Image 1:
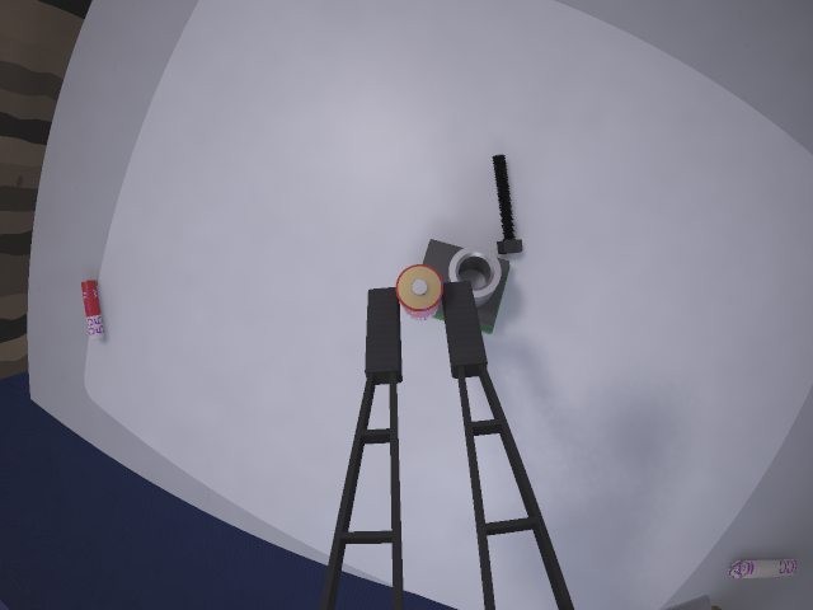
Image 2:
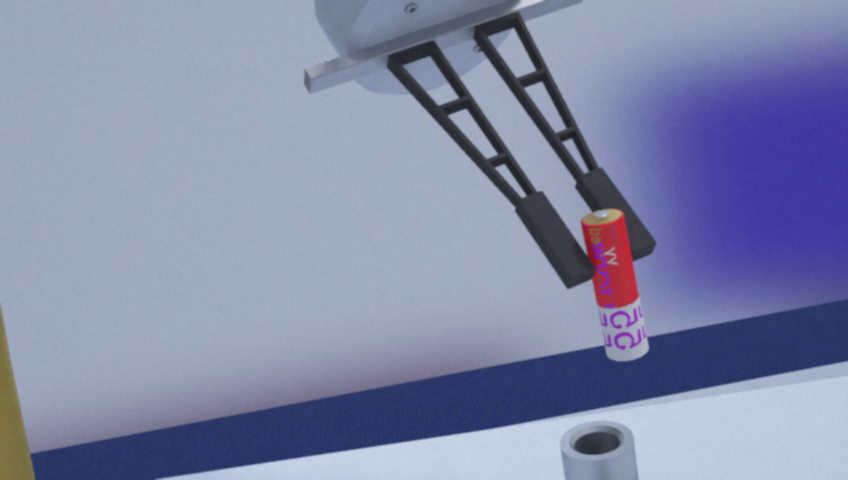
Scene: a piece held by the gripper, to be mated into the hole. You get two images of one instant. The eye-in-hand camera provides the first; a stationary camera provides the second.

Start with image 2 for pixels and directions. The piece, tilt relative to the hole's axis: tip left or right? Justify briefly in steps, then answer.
Tip at (627, 351)
50 mm back along its center line: (601, 216)
If it were straight, that would be at (611, 216)
The difference has a component of 10.1 px left
At about 3.1 px/mm, that's 10.1 / 3.1 = 3.3 mm
Its back end leans asin(3.3 / 50) = 4° that way, so its tip points right
=> Right
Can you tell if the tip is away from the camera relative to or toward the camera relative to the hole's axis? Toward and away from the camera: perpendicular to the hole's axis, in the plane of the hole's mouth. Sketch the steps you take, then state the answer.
Image 2: tip at (627, 351), hole at (596, 439)
Image 1: tip at (420, 303), hole at (475, 271)
Let g be the gap along the axis, d the offset away from image 2's camera, and s the offset to the right in image 2
s ≈ 13.9 mm
In image 2 it looks 28.3 mm out along the axis: 0.85 g + 0.53 d - 0.01 s = 28.3
In image 1 it looks -19.3 mm out along the axis: 0.23 g - 0.96 d + 0.14 s = -19.3
Solving: g = 17.1 mm, d = 26.2 mm
=> Away
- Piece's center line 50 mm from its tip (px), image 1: (419, 287)
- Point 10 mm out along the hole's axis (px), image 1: (476, 266)
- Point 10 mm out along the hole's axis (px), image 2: (593, 413)
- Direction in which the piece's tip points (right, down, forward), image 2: [0.23, 0.91, 0.34]
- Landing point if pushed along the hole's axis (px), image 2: (632, 395)
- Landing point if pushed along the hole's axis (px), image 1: (423, 309)
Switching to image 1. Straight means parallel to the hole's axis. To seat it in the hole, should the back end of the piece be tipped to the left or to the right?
left
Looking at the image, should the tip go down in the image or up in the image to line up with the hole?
Up
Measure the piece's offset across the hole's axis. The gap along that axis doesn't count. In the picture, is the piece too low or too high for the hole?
It's too low in the picture.
